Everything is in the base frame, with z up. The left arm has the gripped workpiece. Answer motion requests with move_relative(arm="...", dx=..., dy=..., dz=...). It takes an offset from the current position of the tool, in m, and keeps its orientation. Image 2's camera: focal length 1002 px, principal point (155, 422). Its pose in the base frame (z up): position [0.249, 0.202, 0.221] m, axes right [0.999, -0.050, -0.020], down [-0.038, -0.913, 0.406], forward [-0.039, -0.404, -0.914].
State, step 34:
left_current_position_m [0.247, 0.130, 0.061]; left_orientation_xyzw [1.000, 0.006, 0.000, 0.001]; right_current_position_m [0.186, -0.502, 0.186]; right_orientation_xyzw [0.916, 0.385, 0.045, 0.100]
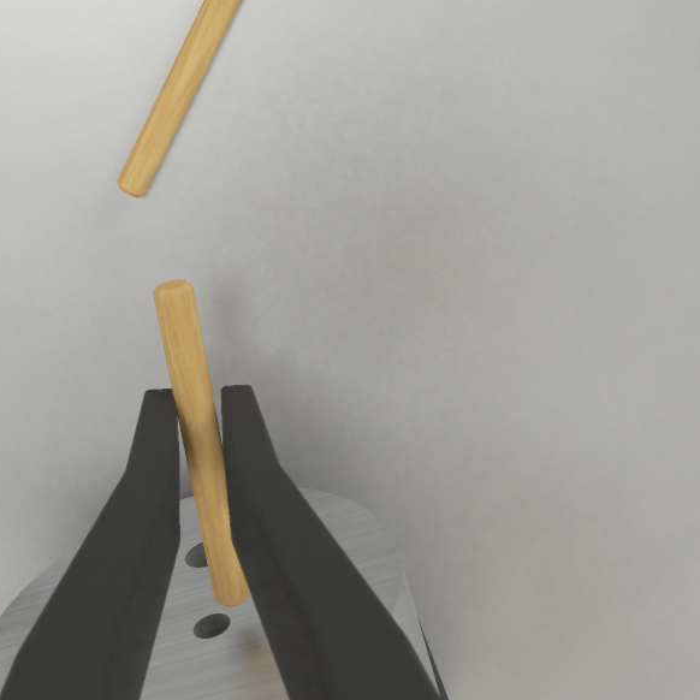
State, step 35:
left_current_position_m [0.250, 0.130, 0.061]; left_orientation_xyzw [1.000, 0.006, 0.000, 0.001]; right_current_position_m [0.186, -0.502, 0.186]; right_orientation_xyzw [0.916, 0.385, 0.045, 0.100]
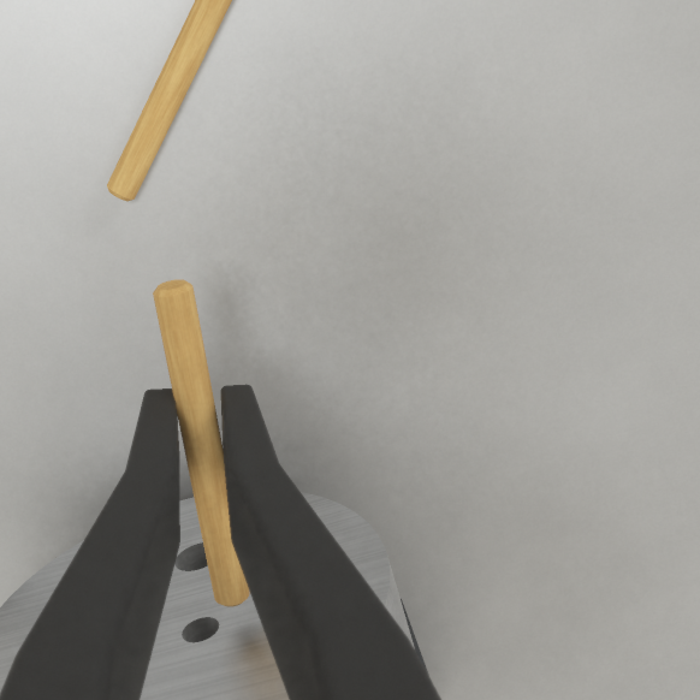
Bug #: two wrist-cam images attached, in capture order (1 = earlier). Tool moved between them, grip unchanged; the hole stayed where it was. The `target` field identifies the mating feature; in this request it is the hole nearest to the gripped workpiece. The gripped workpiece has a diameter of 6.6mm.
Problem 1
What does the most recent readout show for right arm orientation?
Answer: [0.916, 0.385, 0.045, 0.100]
